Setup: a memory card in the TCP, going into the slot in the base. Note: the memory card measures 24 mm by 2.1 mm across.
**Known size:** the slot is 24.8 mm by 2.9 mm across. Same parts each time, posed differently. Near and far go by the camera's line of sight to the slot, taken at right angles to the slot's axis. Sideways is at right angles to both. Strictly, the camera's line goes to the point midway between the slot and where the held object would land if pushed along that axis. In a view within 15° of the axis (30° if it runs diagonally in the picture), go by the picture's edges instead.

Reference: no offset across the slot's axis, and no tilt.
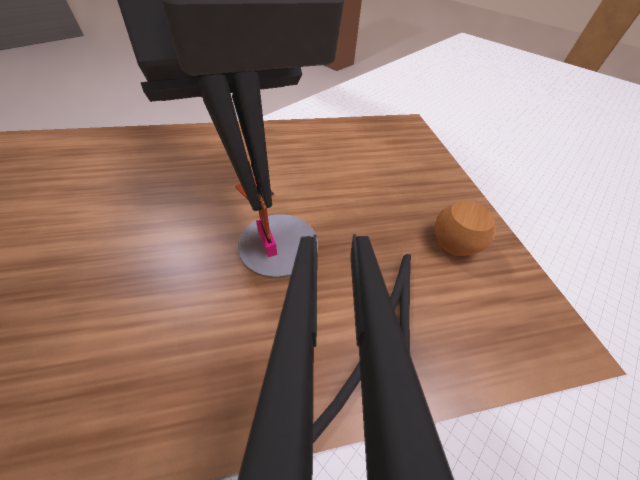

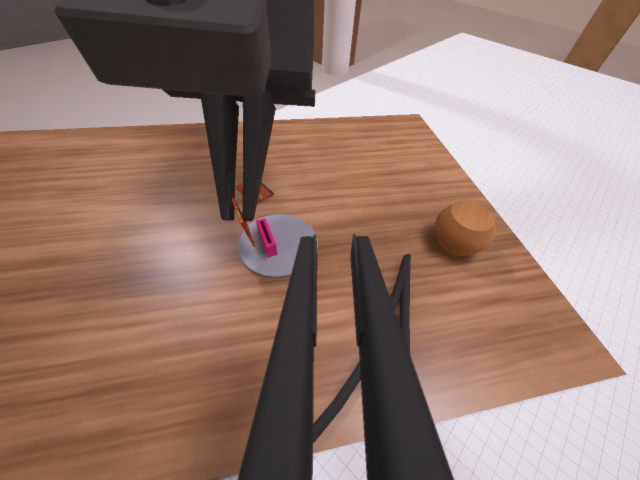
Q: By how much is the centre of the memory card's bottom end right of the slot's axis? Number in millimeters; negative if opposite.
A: -12.0
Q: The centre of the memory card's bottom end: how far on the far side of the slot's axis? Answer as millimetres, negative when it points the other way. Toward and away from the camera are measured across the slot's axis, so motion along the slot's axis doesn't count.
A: -1.6
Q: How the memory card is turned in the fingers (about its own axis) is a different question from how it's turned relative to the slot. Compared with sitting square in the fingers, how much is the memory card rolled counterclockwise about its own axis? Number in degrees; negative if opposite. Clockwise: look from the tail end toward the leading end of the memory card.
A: 26
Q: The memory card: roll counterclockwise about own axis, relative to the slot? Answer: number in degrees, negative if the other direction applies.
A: 2
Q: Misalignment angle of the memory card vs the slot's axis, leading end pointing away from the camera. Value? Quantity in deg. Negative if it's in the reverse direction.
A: 5
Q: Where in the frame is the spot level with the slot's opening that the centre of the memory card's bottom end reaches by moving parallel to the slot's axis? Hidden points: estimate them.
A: (250, 235)
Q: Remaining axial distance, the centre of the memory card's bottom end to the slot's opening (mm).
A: 1.1 mm

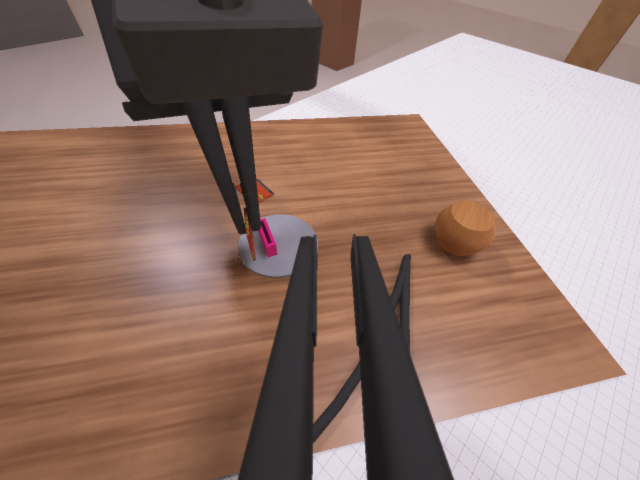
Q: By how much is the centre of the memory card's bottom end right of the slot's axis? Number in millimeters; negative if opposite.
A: -11.4
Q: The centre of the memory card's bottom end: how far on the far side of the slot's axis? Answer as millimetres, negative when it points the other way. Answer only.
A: -14.9
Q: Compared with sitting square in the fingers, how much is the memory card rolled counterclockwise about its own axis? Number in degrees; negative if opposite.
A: -8
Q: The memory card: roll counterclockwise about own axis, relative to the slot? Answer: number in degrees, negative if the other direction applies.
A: -10
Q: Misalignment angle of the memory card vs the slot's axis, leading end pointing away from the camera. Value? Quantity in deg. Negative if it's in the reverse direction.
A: 4
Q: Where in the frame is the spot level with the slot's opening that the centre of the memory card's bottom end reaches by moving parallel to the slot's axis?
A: (253, 248)
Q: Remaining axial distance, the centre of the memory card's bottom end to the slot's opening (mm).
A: 1.3 mm

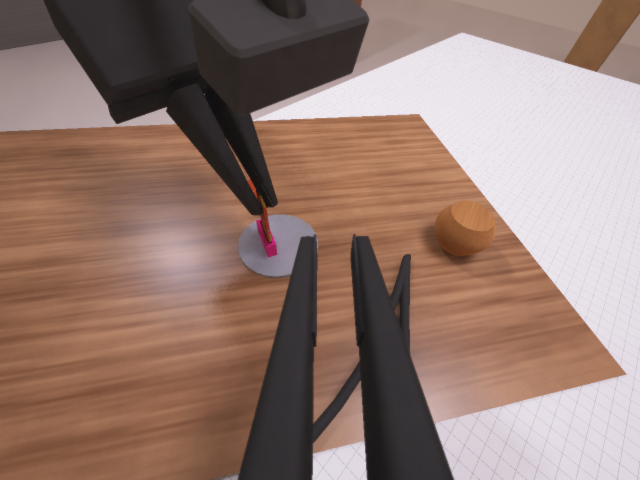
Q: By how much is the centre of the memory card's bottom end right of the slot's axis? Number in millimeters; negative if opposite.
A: 0.6
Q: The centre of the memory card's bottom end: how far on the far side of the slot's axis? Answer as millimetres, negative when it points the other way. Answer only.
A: -3.5
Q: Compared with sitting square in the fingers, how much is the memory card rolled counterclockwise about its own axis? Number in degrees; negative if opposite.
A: -21
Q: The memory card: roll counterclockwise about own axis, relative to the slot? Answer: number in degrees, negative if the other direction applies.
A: -1
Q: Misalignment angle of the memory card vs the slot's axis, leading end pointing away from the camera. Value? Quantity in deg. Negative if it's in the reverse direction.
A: -9
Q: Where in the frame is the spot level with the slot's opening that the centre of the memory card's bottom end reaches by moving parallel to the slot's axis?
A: (267, 234)
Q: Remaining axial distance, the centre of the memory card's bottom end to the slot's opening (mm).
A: 2.6 mm

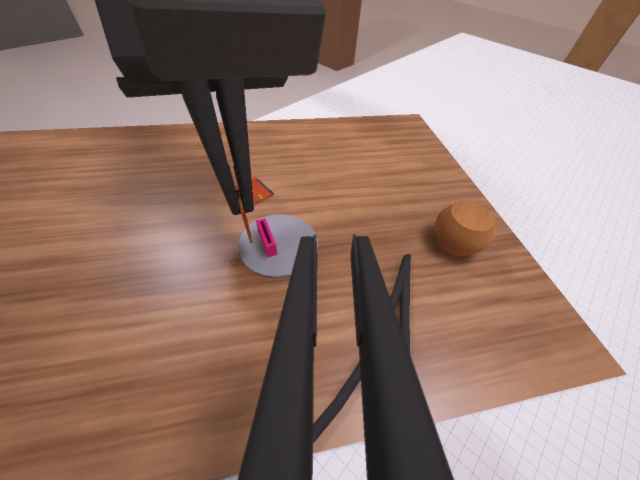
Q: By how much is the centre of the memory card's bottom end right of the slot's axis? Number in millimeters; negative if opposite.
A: -12.4
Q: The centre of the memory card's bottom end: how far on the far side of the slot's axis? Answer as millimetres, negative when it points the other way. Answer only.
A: -2.2
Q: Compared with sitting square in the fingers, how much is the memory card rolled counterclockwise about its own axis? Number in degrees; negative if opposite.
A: -4
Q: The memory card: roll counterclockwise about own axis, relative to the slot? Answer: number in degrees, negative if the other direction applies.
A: -4
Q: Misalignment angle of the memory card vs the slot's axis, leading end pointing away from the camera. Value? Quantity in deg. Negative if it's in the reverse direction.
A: -2
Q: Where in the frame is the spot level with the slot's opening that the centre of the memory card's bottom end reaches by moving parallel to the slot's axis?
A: (250, 236)
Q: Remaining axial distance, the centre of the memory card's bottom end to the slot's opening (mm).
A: 5.3 mm

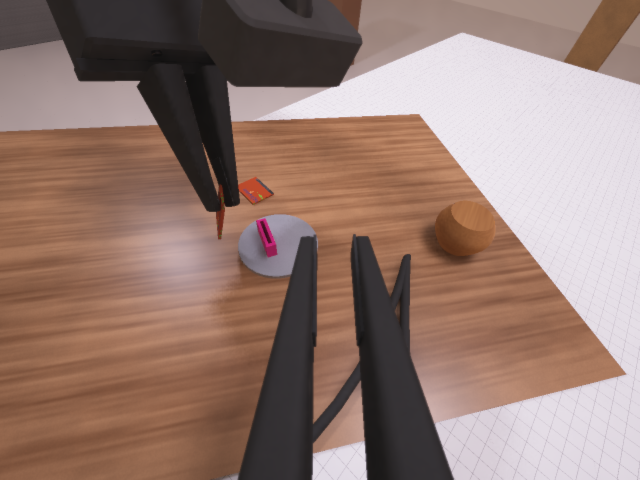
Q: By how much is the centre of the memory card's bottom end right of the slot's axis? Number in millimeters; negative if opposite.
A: -33.4
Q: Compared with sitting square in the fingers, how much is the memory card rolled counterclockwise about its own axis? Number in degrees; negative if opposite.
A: -26
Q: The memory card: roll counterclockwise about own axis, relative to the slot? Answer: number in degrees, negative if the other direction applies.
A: -7
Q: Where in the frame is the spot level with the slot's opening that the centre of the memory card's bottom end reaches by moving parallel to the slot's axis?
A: (220, 234)
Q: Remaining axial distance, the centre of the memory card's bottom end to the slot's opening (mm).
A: 8.7 mm

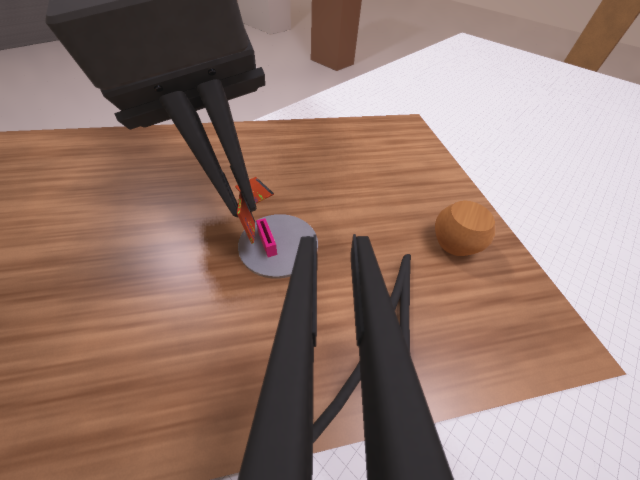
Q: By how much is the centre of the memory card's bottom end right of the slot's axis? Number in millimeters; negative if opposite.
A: -9.4
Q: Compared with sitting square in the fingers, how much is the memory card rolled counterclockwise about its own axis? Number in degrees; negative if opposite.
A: -16
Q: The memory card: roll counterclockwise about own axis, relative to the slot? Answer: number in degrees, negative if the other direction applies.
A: -16
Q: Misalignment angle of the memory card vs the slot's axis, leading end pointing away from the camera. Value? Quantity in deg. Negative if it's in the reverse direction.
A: -4
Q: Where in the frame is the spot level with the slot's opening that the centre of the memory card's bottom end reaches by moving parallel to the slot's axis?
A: (253, 233)
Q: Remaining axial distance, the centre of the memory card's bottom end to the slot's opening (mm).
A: 0.8 mm

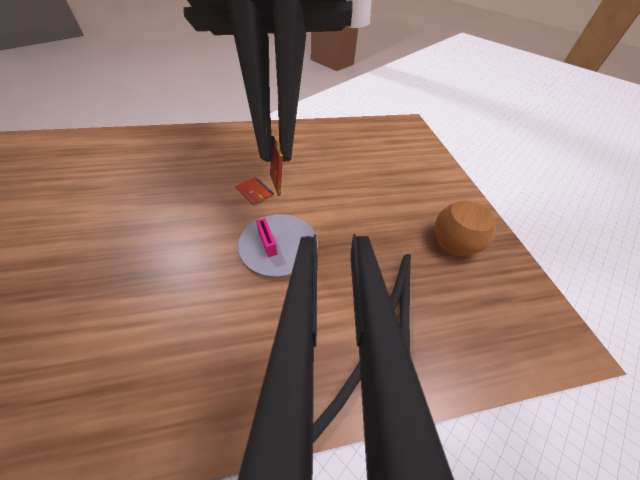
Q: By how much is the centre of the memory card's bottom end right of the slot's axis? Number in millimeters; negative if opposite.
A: 11.2
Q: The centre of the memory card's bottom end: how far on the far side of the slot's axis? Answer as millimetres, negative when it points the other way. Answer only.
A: 11.4
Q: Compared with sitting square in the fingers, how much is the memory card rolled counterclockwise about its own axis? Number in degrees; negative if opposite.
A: 21
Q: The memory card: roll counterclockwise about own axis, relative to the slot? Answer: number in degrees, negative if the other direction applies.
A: -4
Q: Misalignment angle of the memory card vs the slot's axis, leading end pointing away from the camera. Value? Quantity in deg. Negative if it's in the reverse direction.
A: -1
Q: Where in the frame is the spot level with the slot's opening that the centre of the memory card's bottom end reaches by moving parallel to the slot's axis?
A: (278, 219)
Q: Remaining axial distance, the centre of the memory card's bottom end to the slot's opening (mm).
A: 36.4 mm
